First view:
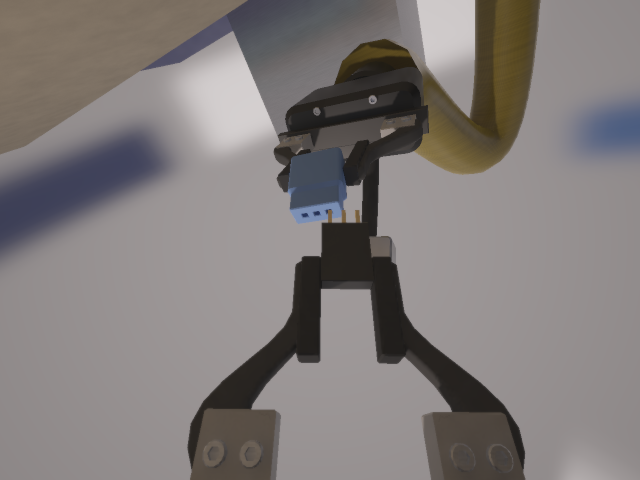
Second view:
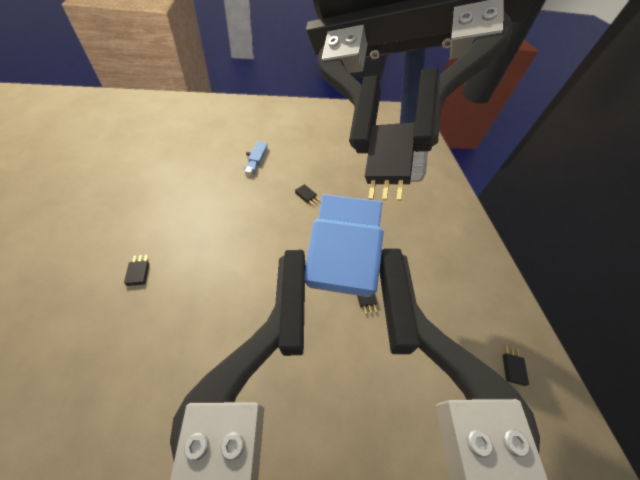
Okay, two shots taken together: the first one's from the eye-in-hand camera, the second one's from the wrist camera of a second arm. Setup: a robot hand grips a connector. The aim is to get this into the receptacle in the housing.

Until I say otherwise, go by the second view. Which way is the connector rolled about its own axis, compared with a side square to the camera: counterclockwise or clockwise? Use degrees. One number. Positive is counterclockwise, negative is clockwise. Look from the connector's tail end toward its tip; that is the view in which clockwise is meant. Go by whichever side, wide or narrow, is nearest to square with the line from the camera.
-10

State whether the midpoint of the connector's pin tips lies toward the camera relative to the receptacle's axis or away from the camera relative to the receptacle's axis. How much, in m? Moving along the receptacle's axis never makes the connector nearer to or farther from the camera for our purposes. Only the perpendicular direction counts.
Away, 0.005 m

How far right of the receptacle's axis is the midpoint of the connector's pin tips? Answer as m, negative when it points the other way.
0.012

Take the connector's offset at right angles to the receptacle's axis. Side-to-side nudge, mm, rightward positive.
-12 mm

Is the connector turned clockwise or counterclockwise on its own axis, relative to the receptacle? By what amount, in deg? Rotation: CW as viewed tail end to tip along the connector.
Clockwise, 16°
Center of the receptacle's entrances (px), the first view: (316, 213)
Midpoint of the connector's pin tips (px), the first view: (343, 211)
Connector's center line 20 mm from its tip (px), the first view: (345, 256)
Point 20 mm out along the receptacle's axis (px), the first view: (315, 256)
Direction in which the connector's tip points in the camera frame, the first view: [0.01, -0.81, 0.58]
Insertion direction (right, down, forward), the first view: [0.02, -0.84, 0.55]
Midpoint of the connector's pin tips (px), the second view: (384, 199)
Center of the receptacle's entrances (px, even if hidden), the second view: (351, 202)
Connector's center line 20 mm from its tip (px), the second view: (391, 152)
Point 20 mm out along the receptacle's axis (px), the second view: (358, 152)
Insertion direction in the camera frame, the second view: [-0.16, 0.96, -0.22]
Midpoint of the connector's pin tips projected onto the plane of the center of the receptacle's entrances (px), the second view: (383, 211)
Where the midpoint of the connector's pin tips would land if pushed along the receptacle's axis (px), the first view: (343, 201)
